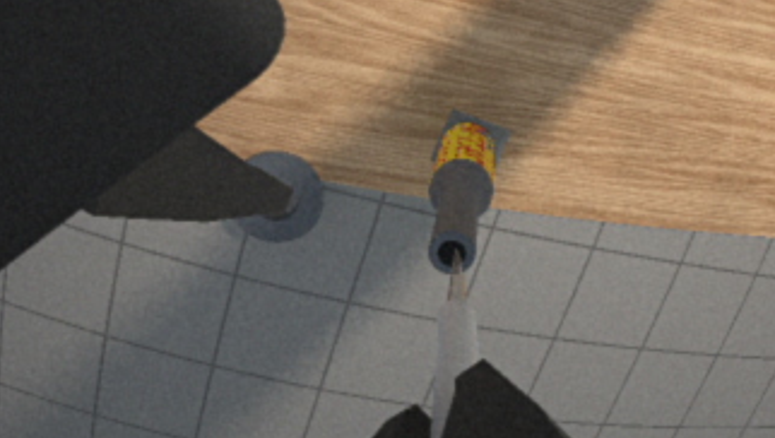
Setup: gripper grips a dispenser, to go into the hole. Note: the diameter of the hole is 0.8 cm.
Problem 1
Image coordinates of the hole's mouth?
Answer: (451, 253)
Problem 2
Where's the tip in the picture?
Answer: (456, 250)
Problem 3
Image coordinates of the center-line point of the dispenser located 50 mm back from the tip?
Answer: (456, 327)
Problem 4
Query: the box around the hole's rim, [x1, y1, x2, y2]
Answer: [437, 240, 466, 266]
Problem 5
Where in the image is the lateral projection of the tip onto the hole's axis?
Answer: (451, 253)
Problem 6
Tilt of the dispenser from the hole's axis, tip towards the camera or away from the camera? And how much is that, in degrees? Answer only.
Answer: Away, 2°
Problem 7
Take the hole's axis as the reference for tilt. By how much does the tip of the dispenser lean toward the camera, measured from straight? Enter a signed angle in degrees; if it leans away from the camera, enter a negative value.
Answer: -2°
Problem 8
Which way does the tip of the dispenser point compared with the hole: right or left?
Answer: Left
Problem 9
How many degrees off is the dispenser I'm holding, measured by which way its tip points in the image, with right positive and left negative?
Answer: -2°
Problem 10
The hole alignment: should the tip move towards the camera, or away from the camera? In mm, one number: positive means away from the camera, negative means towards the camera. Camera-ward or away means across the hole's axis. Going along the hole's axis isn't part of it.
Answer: 1.3
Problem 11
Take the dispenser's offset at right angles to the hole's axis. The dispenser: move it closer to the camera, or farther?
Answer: Farther
